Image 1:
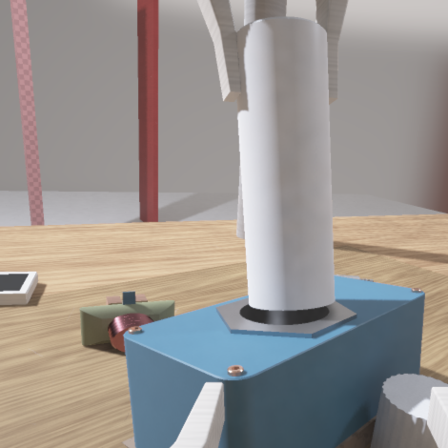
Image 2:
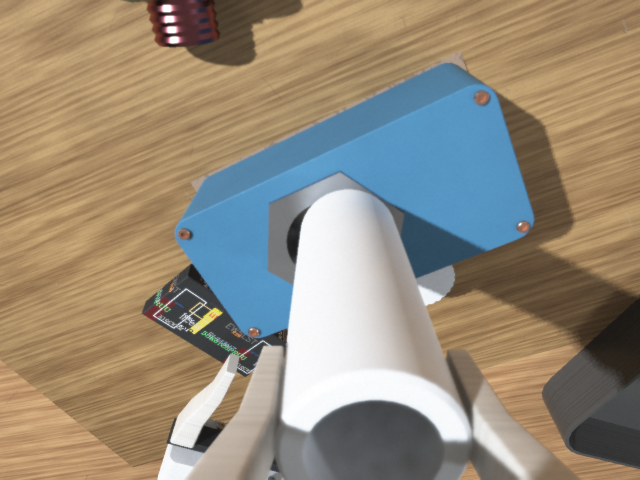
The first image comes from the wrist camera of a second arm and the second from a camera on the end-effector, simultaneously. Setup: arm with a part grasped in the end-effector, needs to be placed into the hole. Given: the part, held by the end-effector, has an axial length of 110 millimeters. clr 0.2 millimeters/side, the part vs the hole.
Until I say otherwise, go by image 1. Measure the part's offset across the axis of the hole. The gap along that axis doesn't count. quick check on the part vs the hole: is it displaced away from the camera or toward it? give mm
away from the camera, 7 mm

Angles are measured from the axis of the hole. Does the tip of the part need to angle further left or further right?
Further left

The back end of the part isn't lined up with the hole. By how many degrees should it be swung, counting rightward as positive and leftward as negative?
+2°

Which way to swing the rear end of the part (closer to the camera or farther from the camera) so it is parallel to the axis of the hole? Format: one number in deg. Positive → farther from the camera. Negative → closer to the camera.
-5

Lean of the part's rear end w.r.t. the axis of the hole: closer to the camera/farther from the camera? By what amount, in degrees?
5 degrees farther
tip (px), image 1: (291, 301)
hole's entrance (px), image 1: (284, 310)
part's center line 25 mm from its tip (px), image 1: (289, 245)
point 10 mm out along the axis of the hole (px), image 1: (284, 288)
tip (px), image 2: (348, 235)
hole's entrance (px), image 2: (333, 243)
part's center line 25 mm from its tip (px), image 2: (351, 262)
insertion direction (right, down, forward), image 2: [0.01, -0.48, 0.88]
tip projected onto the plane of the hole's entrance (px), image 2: (347, 232)
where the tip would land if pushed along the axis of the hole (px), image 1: (291, 305)

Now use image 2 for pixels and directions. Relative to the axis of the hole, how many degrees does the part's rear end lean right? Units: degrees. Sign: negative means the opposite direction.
0
